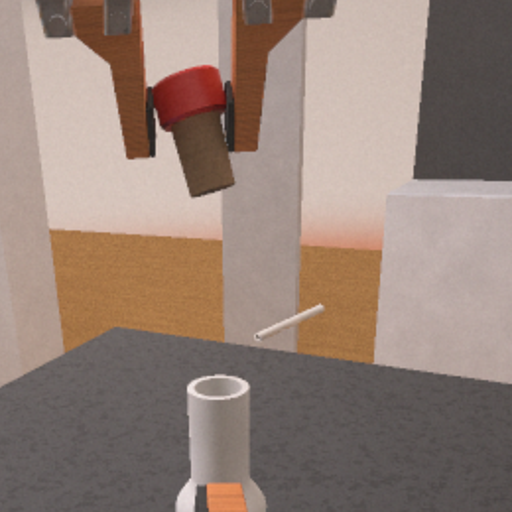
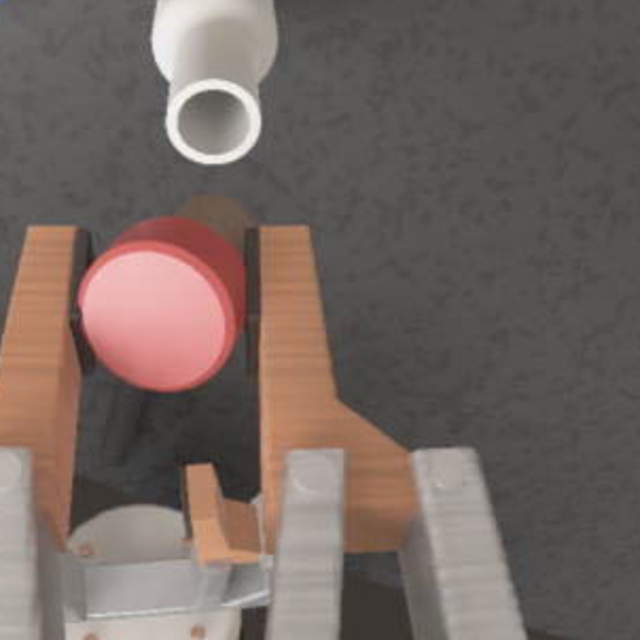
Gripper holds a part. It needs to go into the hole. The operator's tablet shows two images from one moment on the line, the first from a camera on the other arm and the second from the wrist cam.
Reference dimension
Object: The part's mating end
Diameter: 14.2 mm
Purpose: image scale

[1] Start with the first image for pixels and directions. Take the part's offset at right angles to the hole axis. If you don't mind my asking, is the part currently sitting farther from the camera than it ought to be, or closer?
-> farther
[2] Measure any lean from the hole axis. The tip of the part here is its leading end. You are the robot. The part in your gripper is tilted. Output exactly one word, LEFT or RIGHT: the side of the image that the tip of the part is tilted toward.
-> RIGHT
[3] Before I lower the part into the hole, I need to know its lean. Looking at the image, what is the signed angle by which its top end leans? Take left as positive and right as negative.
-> 14°
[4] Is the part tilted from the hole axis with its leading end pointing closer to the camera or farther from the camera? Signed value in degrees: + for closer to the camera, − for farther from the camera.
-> 14
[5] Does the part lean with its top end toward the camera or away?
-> away
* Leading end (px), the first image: (212, 190)
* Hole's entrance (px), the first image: (218, 387)
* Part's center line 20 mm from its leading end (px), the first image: (194, 120)
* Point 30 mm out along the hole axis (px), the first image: (215, 293)
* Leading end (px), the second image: (212, 237)
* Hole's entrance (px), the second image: (213, 122)
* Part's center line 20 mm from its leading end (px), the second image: (177, 286)
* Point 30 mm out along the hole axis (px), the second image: (212, 199)
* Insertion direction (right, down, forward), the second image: [-0.02, -0.48, 0.88]
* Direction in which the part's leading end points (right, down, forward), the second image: [0.20, -0.24, 0.95]
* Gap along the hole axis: 57.6 mm
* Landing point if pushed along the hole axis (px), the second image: (214, 77)
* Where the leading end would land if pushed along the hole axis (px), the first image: (217, 374)
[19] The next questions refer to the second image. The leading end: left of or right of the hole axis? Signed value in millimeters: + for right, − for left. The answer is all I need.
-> 0.1
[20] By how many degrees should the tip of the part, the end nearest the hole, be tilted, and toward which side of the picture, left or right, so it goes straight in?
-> 13° to the left
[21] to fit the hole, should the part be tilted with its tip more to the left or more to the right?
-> left
